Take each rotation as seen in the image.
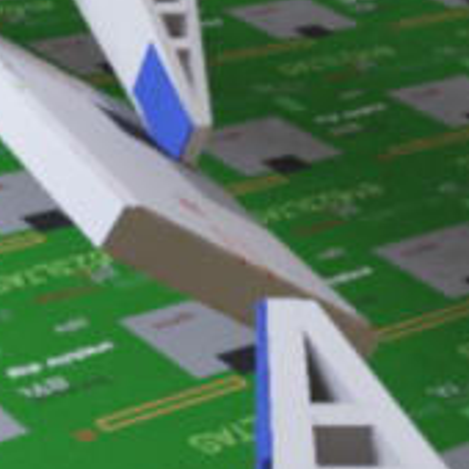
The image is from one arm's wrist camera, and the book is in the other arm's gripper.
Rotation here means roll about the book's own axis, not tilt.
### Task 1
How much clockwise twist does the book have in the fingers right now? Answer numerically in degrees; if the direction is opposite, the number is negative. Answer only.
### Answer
28

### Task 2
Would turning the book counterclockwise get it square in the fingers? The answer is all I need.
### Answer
yes
